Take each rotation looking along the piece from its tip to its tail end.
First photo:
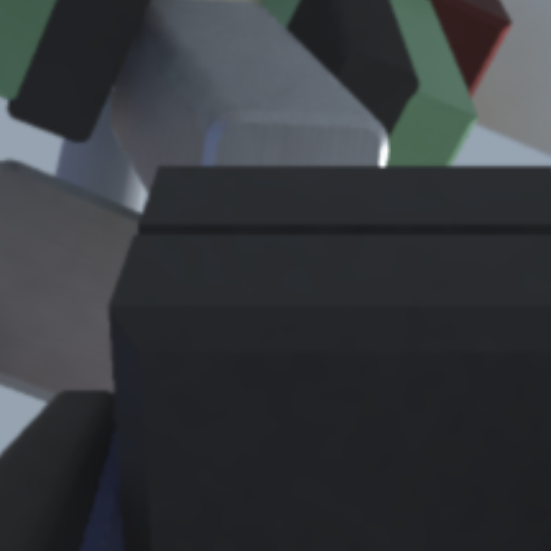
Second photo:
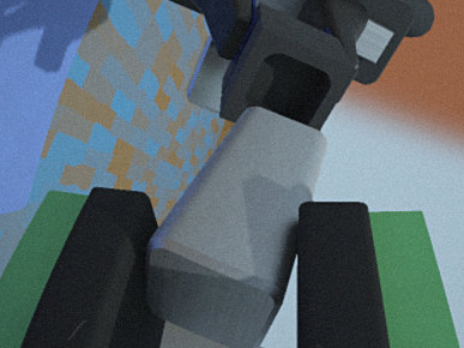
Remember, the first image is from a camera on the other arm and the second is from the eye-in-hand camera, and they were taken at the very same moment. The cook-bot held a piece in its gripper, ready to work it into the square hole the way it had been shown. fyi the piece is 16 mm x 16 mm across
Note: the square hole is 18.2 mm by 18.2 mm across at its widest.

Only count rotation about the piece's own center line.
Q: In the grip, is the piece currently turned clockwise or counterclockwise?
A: Counterclockwise
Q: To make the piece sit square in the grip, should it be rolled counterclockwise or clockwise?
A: Clockwise
